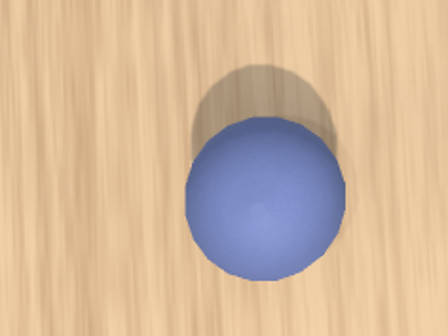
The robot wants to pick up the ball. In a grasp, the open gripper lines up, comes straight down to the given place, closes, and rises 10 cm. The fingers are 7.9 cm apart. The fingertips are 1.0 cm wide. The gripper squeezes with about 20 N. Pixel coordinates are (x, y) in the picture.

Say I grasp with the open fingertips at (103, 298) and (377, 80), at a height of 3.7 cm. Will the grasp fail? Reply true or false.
true
